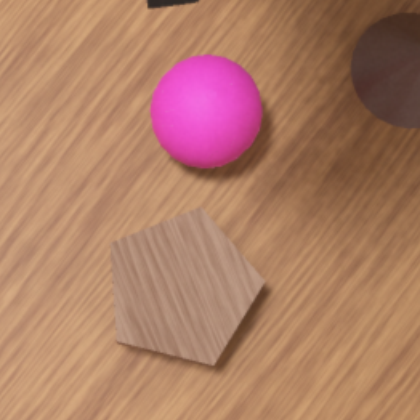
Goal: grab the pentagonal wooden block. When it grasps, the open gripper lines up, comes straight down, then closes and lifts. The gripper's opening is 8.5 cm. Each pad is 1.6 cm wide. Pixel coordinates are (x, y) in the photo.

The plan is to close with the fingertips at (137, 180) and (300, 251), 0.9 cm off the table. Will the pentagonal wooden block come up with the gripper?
No.
